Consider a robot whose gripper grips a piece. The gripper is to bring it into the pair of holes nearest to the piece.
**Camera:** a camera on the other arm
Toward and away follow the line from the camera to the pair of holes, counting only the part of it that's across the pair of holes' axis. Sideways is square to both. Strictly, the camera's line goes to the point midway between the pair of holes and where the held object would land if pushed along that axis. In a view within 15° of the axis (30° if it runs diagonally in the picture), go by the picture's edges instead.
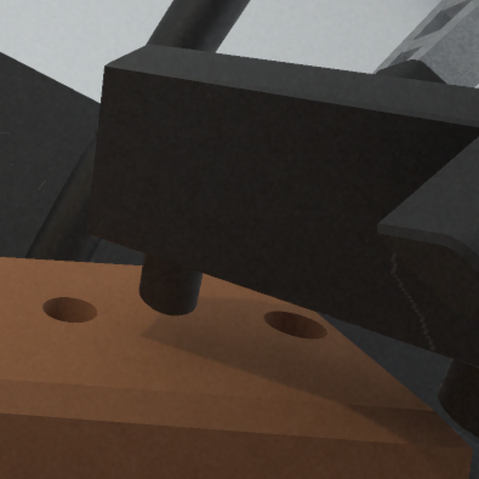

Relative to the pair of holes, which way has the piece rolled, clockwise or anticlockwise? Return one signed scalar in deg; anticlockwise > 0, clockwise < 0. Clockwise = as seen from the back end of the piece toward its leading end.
-29

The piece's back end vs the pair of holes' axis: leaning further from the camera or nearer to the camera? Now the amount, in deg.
13 degrees nearer

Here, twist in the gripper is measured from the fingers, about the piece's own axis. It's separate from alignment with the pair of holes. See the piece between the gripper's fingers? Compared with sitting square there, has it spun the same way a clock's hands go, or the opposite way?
It has spun the same way as a clock's hands, by 23°.

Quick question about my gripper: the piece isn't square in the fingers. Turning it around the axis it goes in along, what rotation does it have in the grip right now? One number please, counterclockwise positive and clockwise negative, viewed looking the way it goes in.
-23°

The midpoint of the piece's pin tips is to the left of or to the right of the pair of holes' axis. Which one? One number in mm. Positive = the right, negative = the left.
14

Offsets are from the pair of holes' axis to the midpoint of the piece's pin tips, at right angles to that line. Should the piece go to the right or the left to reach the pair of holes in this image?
The left

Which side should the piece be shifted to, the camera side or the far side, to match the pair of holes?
The far side, 7 mm.

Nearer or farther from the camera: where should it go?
farther

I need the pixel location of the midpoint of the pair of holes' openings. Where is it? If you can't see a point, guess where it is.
[181, 316]

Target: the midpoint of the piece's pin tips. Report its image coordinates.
[303, 351]

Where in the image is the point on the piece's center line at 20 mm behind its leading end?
[349, 197]

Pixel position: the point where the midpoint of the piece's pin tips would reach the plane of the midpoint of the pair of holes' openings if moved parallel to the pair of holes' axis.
[301, 374]

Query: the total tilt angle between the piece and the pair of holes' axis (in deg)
14
